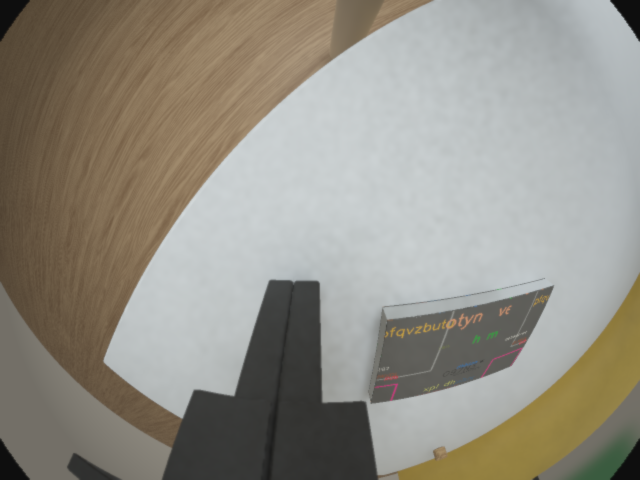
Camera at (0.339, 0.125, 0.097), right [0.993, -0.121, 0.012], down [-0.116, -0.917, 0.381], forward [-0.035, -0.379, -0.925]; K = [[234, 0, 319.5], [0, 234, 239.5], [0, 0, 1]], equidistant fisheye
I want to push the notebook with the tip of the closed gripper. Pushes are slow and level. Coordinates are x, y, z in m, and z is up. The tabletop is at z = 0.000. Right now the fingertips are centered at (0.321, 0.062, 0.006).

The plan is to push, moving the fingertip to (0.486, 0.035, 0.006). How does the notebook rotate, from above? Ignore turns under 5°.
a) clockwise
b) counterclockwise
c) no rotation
c

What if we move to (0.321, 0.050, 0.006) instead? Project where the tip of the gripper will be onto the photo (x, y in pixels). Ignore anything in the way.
(298, 312)
